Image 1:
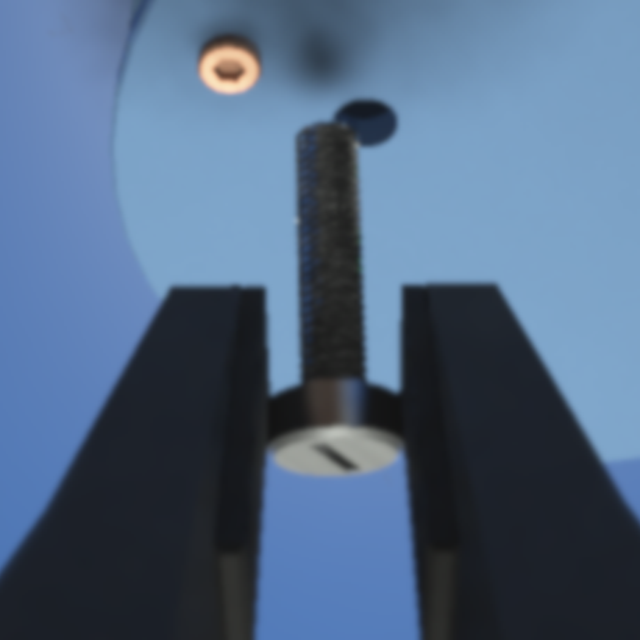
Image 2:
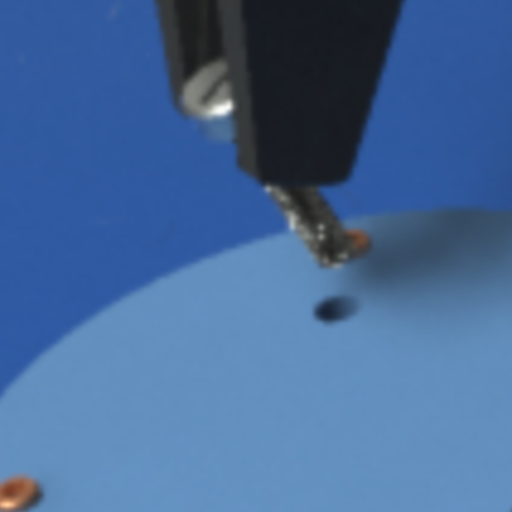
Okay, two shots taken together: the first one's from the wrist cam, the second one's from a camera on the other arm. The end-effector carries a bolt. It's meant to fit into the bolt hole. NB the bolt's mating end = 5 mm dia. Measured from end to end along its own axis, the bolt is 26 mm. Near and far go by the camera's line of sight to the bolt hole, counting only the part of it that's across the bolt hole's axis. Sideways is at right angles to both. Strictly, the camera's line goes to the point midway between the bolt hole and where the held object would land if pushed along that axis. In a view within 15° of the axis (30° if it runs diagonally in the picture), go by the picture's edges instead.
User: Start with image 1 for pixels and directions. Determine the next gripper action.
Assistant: Tilt the bolt's rear end 15° toward the viewer, pivoting on its leading end. Shift the bolt 3.0 mm to the right and 2.9 mm away from the viewer. Then push it straight in.
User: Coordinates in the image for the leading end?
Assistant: [326, 136]
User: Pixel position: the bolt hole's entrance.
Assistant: [364, 123]
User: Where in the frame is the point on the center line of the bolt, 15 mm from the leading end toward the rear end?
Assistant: [331, 314]
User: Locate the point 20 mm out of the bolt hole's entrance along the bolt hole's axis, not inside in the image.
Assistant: [371, 312]
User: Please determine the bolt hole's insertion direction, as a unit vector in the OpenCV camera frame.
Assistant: [-0.01, -0.79, 0.61]
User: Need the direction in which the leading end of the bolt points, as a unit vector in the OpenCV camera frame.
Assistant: [-0.03, -0.92, 0.38]
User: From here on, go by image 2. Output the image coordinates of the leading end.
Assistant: [337, 254]
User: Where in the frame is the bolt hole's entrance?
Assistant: [337, 308]
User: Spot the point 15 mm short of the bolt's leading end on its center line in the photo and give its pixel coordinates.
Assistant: [271, 158]
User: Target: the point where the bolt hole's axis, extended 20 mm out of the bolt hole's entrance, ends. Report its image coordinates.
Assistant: [289, 158]
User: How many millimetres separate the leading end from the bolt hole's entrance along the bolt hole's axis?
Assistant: 4.7 mm
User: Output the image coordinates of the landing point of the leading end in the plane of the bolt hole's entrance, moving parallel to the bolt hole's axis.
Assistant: [347, 288]
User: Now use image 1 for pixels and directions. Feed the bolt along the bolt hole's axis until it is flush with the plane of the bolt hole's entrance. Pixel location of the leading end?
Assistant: [326, 97]
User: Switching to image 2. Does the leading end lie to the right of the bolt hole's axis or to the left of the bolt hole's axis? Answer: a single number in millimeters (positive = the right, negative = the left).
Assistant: 1.8
